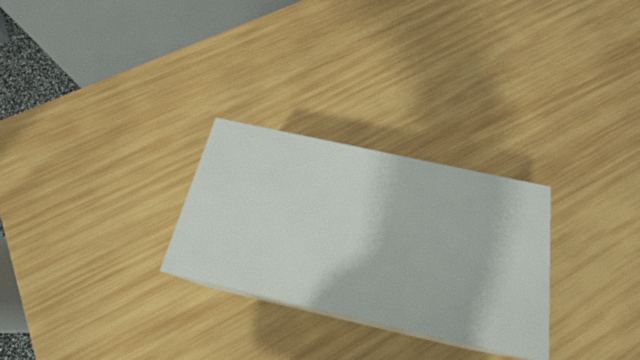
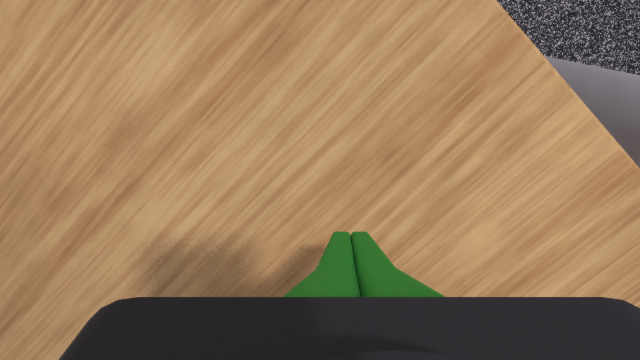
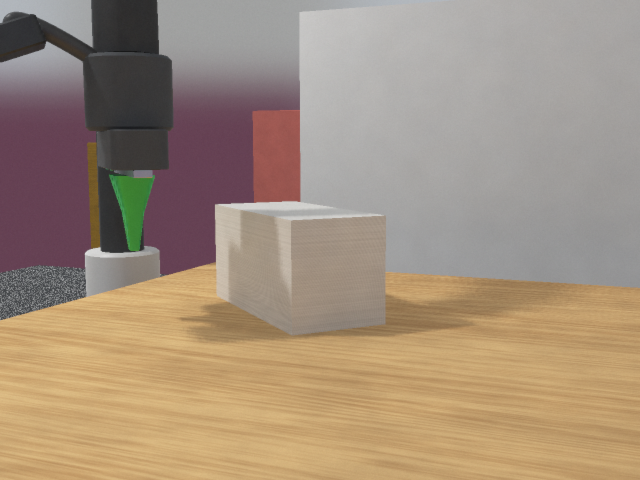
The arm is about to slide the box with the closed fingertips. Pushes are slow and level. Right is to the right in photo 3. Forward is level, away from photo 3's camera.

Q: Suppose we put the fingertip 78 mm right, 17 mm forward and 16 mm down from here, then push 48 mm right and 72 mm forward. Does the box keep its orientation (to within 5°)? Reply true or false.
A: false
